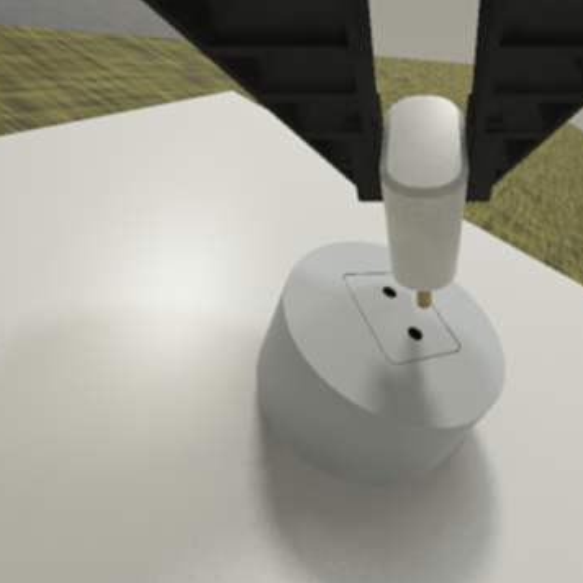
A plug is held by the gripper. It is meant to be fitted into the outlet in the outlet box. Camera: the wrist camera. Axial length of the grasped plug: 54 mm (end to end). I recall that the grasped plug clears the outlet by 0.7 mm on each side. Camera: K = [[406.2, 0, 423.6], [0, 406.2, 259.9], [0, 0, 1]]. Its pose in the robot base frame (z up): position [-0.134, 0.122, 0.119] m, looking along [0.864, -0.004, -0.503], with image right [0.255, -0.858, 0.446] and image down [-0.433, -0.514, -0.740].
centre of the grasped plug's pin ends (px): [424, 277]
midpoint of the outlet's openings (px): [401, 312]
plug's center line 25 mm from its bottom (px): [424, 225]
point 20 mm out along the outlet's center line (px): [428, 269]
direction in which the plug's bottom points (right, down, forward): [0.00, 0.59, 0.81]
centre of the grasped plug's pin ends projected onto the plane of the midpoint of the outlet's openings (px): [401, 313]
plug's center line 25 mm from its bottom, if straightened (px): [462, 214]
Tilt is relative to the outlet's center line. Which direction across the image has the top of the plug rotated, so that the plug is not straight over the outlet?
Left
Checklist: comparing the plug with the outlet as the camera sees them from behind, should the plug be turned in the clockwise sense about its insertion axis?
No
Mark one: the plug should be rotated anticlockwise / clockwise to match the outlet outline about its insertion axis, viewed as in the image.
anticlockwise
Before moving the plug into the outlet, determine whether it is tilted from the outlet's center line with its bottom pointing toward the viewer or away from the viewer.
away
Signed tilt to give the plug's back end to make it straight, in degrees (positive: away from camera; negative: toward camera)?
+28°
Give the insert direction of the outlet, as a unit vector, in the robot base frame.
[0.00, 0.00, -1.00]
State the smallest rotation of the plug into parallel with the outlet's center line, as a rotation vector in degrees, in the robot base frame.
[19, 27, 0]
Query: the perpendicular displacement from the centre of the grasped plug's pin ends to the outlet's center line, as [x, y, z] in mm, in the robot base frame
[1.0, 0.2, 0.0]
